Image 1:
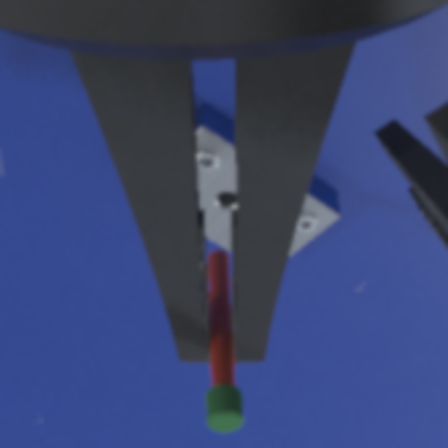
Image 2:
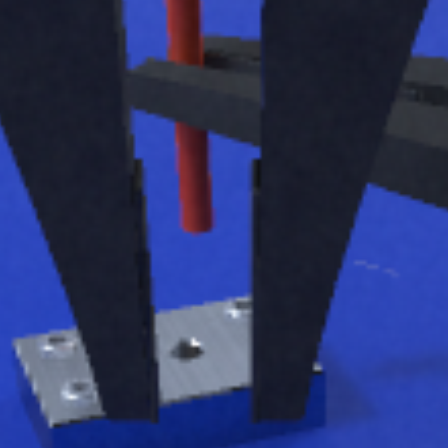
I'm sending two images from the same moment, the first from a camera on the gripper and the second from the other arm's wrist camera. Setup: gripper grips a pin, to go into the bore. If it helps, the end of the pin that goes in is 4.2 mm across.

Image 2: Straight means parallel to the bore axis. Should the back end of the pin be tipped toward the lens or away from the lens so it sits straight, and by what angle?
Away from the lens, 2°

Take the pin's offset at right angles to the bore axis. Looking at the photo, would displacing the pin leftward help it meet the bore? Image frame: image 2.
Yes
